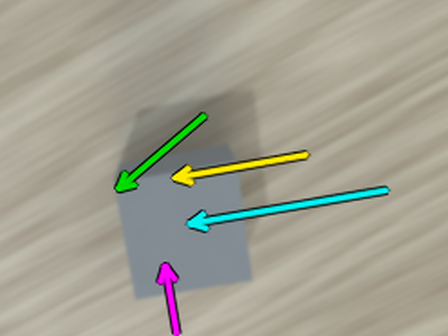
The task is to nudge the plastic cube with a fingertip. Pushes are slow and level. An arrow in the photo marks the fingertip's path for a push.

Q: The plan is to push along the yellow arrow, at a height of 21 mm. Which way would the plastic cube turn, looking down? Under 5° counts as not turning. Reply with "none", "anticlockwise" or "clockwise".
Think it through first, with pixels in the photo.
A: The push goes from (306, 155) to (175, 177).
In the photo, it goes mostly left.
The center of mass is at (183, 219).
The push's line passes above the center of mass.
Pushing left, above the center of mass, turns it counterclockwise.
Answer: anticlockwise
